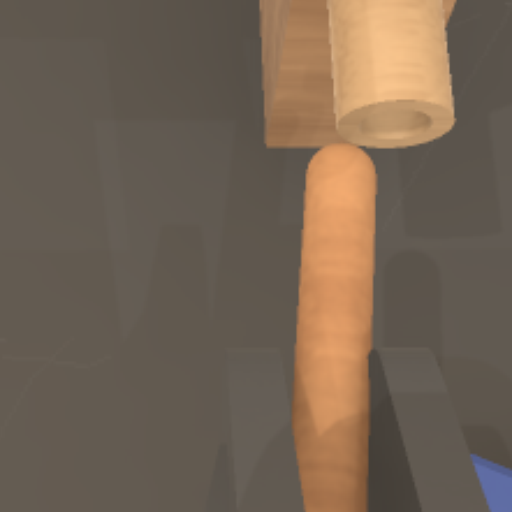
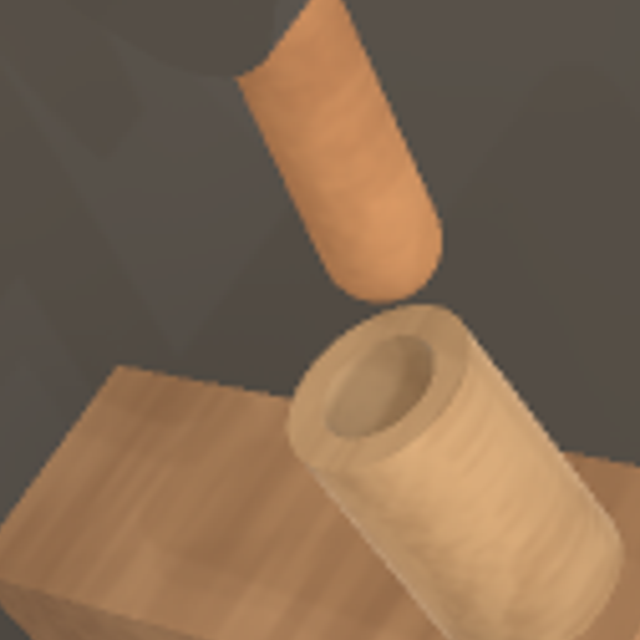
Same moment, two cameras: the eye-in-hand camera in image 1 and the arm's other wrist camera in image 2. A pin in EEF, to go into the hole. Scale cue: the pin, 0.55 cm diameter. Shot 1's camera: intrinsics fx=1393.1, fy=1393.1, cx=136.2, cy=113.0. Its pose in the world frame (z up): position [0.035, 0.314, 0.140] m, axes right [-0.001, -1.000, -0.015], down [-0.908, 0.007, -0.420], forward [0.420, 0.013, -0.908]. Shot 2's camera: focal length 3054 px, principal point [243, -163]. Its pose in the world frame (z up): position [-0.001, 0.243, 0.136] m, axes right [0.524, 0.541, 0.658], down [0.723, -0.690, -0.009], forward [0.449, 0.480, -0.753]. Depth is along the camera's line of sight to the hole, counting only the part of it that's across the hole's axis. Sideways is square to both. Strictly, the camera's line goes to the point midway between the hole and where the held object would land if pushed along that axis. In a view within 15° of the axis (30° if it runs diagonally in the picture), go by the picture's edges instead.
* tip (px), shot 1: [342, 148]
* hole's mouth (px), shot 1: [395, 124]
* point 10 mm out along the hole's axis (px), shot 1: [405, 242]
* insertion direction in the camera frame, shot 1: [0.00, -0.91, 0.42]
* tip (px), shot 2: [400, 283]
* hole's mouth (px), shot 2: [377, 386]
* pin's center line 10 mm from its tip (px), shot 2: [324, 117]
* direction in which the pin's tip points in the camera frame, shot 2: [0.35, 0.79, 0.50]
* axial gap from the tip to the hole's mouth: 2 mm
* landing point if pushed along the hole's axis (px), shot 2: [421, 311]
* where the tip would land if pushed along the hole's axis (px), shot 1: [340, 127]
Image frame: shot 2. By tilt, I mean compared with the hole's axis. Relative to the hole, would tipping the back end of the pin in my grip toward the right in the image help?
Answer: No
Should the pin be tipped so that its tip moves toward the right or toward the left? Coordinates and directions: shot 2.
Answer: Its tip should move toward the right.
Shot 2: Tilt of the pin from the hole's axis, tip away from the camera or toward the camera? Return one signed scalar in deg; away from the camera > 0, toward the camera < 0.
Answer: 4
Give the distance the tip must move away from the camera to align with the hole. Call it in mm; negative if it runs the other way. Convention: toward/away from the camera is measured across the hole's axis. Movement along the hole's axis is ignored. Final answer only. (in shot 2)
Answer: -2
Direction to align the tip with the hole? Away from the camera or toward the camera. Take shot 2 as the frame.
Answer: toward
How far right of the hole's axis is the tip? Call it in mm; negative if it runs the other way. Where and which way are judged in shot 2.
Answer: 4
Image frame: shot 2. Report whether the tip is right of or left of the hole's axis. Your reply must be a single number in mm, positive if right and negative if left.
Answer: 4
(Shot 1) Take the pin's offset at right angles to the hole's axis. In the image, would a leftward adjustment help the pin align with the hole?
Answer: No
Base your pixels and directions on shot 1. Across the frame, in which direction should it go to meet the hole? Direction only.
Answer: right
